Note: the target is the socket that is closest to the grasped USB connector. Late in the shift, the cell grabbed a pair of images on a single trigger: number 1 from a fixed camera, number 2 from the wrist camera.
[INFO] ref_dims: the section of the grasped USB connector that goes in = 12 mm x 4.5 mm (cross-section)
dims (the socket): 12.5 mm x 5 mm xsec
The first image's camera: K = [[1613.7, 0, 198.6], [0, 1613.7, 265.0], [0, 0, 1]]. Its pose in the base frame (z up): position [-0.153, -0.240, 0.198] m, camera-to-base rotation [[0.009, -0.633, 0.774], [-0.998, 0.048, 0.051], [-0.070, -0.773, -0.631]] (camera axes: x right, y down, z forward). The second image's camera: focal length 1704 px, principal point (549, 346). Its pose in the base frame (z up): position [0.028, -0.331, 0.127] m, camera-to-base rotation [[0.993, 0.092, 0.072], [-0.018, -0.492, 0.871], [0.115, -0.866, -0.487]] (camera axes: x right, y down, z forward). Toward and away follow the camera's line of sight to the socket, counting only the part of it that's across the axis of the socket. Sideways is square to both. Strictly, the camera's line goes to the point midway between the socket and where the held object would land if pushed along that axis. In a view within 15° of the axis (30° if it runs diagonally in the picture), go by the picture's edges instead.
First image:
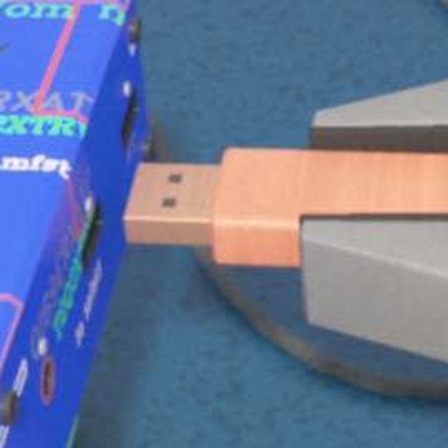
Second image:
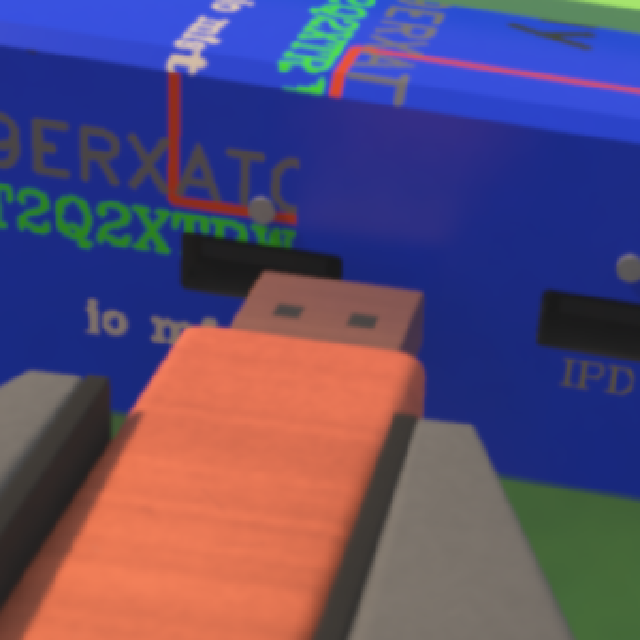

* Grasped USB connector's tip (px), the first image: (132, 202)
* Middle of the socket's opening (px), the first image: (92, 236)
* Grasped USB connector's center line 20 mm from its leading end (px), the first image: (278, 207)
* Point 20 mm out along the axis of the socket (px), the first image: (241, 242)
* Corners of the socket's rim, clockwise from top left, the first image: (99, 193), (103, 222), (85, 281), (81, 251)
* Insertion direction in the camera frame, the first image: [-0.99, -0.04, 0.16]
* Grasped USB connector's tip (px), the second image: (343, 307)
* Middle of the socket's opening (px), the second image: (260, 272)
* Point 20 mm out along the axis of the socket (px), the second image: (179, 406)
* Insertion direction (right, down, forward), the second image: [0.12, -0.47, 0.87]
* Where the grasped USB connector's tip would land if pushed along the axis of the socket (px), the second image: (355, 282)
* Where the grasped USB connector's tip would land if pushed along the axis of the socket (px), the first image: (102, 201)
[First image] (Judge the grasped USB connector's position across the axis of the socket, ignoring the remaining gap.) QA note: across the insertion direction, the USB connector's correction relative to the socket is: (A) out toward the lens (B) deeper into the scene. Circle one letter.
A
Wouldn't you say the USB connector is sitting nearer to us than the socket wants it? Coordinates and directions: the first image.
No
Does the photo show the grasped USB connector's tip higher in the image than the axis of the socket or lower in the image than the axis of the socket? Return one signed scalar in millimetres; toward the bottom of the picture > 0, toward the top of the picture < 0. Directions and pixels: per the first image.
-5
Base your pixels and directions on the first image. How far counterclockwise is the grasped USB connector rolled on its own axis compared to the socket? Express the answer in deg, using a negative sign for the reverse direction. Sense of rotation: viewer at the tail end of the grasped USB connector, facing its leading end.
2
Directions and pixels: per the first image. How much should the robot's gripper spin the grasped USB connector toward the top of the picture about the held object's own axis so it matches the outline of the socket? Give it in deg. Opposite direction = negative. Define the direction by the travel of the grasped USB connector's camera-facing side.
2
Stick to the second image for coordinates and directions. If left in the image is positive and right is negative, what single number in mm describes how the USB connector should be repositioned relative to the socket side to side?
+7 mm
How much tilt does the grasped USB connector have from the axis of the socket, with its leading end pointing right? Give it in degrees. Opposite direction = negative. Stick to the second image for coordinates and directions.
0
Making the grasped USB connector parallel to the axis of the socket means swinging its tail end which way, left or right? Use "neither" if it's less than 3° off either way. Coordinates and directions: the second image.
neither
